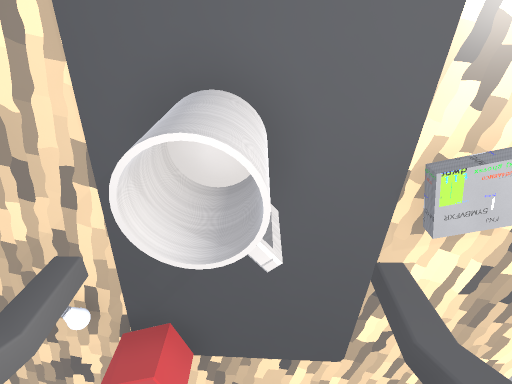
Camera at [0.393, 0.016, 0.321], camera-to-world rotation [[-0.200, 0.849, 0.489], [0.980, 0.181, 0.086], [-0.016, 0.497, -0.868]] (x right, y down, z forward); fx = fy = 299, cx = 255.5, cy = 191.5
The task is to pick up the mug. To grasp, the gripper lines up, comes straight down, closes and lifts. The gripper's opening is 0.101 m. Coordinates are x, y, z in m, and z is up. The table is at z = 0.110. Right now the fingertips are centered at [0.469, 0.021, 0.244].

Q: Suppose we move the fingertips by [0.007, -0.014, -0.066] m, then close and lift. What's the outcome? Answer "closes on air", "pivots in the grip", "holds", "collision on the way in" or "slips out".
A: holds

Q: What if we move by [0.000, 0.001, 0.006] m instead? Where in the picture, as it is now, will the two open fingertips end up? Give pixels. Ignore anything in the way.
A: [81, 279] and [382, 285]

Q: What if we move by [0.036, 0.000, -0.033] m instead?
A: [124, 271] and [323, 274]
